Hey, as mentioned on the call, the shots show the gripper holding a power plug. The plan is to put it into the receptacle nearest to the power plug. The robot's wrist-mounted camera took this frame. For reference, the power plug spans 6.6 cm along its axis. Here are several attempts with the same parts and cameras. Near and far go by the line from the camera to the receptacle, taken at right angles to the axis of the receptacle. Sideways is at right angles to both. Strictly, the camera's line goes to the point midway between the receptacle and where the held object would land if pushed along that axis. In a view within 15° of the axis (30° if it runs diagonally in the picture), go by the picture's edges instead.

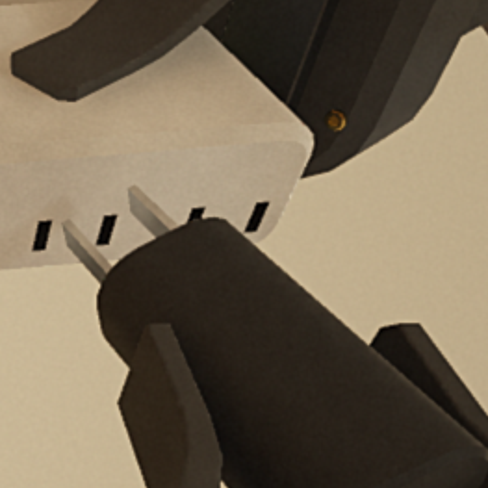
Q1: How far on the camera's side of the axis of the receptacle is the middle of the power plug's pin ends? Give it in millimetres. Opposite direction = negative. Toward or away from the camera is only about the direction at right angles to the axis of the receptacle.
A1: 9

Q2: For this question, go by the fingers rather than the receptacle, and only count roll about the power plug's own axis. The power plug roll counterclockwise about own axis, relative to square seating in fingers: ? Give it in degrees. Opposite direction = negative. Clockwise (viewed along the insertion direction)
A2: 21

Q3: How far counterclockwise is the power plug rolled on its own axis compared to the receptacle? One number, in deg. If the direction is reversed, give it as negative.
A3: 21

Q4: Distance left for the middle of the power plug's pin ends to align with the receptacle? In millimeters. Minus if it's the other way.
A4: 5

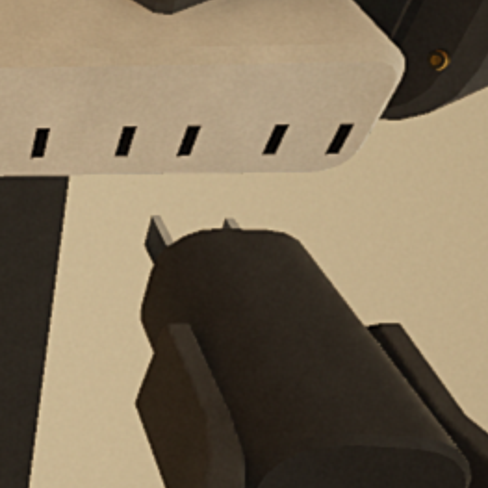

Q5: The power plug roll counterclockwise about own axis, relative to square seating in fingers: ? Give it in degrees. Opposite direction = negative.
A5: 0

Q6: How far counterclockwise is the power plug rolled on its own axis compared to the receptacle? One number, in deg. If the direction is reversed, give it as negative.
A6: 0

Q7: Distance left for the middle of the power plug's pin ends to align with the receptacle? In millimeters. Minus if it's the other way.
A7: -2

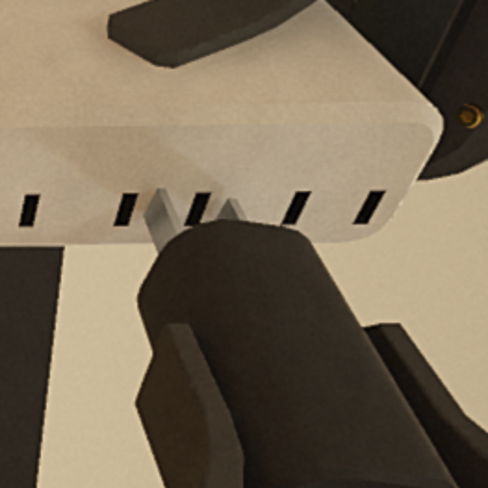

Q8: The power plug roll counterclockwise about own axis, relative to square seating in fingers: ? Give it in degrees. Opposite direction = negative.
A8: -9

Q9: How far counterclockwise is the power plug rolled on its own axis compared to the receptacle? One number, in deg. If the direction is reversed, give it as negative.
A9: -9

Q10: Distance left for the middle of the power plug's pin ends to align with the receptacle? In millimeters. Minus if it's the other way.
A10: 4

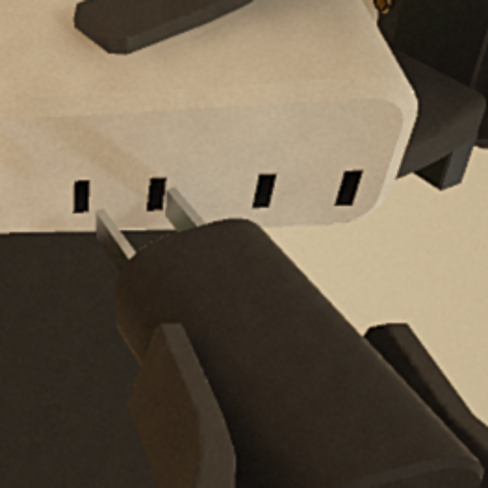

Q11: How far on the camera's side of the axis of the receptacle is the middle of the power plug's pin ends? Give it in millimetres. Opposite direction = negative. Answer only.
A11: -1

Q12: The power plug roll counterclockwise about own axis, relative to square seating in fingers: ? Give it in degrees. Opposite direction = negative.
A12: 14

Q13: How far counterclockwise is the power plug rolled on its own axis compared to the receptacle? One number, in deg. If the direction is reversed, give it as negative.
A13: 4

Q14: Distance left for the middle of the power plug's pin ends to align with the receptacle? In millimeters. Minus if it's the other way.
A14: 2

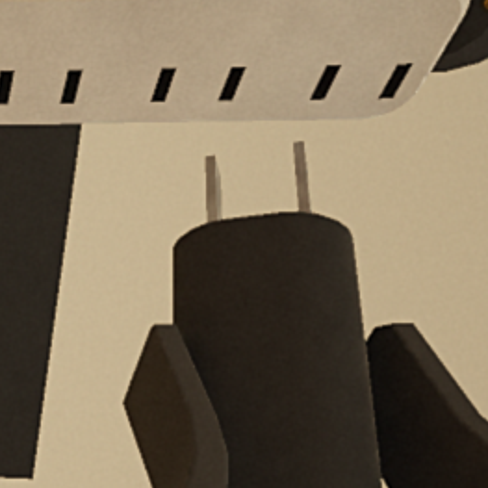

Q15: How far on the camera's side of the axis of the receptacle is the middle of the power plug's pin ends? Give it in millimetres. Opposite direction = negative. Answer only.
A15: 1

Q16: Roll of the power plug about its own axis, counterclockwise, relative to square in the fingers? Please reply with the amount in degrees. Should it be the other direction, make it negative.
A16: 30

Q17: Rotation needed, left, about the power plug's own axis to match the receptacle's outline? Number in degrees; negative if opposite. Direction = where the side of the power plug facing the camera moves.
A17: -28

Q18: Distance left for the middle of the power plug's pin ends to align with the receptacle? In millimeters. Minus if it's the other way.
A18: 2

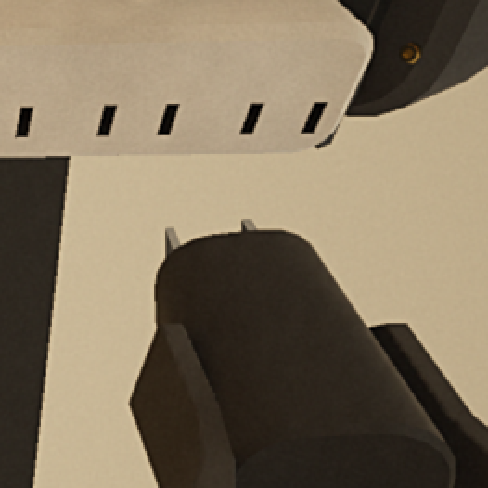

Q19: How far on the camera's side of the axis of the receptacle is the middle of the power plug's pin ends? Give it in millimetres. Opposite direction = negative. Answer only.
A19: -5

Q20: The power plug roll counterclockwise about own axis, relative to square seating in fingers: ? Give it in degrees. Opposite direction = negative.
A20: 12

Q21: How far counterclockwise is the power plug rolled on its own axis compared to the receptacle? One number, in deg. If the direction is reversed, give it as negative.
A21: 13

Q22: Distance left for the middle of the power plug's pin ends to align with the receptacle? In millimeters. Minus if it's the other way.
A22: 1

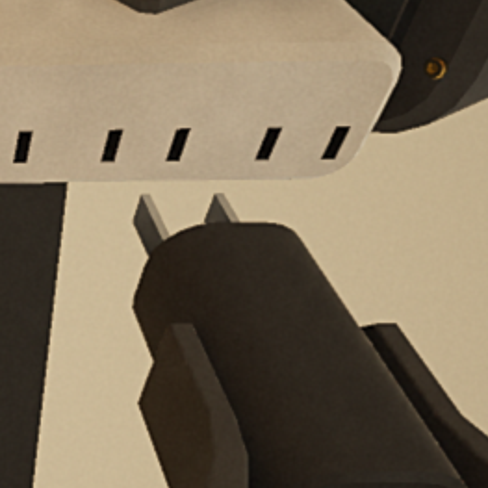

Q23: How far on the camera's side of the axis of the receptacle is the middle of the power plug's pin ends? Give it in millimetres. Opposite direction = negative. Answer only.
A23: 0

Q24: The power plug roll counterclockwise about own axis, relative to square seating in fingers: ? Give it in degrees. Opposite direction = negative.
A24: 0

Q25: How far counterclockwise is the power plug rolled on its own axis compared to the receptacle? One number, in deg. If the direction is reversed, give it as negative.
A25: 0

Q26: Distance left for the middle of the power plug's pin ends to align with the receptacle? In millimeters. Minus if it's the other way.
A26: 0

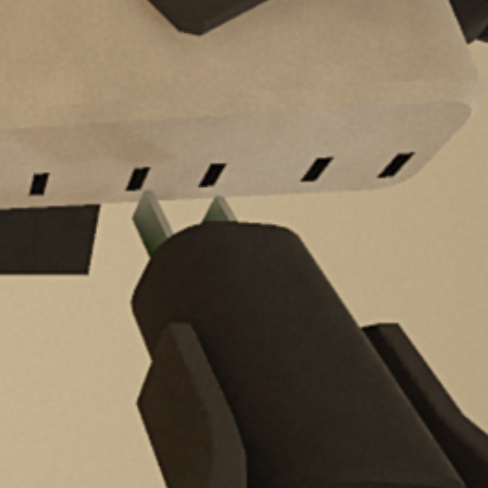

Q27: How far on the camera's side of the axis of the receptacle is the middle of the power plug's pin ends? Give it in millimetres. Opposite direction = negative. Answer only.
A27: -2

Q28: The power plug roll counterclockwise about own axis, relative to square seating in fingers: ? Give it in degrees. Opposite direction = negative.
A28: -6

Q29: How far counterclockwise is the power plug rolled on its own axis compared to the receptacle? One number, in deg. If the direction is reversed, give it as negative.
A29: -12

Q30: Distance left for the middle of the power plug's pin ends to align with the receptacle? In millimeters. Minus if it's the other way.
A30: -1
